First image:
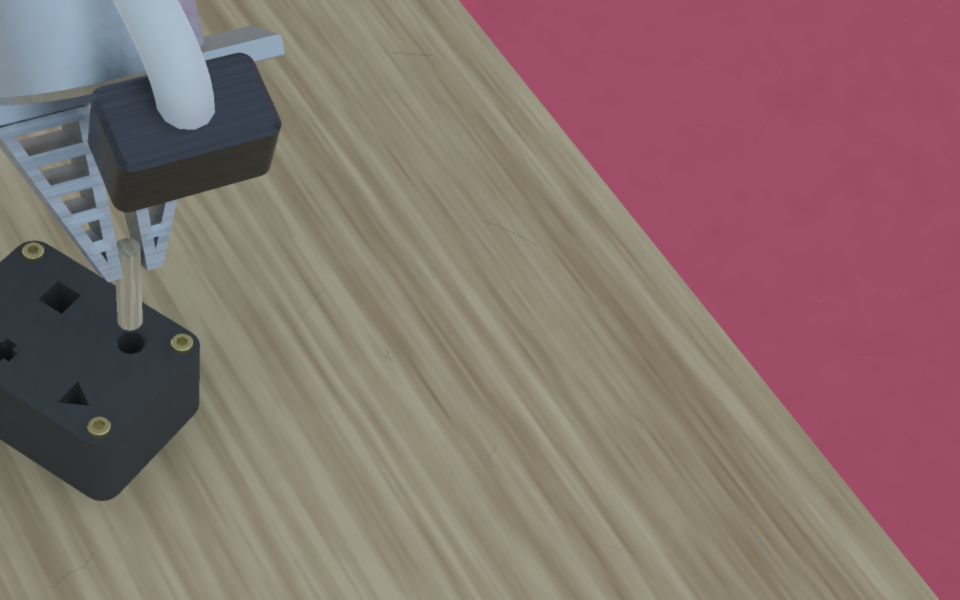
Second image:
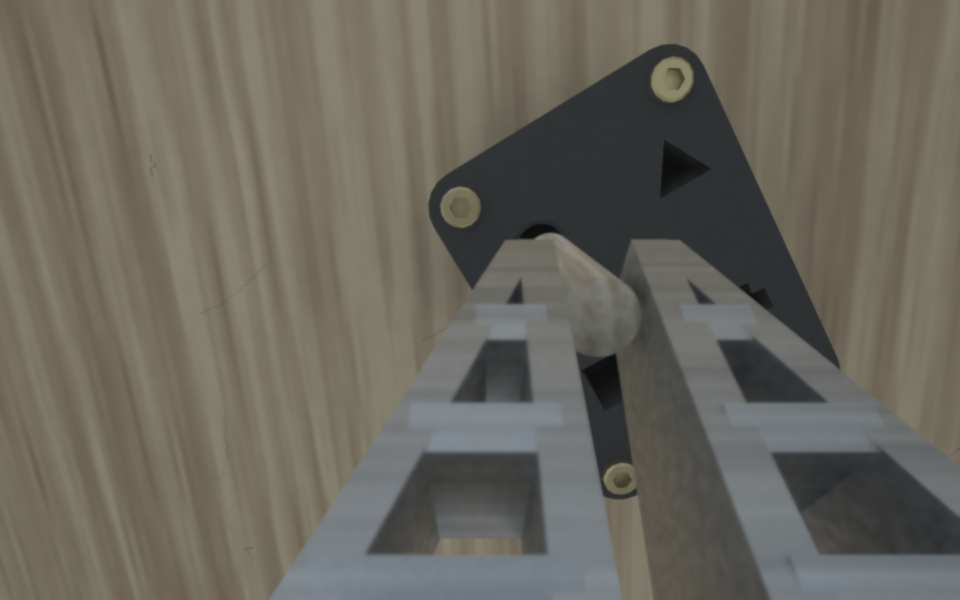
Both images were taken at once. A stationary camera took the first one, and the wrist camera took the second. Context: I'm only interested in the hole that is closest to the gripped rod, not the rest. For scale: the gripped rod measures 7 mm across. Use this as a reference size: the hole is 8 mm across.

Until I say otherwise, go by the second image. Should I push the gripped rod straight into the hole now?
Yes. It's lined up and straight, so guide it straight in.
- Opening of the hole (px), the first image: (130, 341)
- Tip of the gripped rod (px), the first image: (130, 320)
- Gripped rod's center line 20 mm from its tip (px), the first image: (128, 276)
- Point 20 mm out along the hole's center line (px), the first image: (129, 298)
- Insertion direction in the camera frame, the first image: [-0.13, 0.62, 0.77]
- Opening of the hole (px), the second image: (541, 248)
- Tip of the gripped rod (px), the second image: (549, 257)
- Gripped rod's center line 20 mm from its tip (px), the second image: (574, 286)
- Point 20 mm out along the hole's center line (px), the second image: (559, 270)
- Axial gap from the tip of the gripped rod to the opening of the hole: 10.1 mm
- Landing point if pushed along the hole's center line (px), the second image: (541, 247)
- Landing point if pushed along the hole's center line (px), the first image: (130, 341)
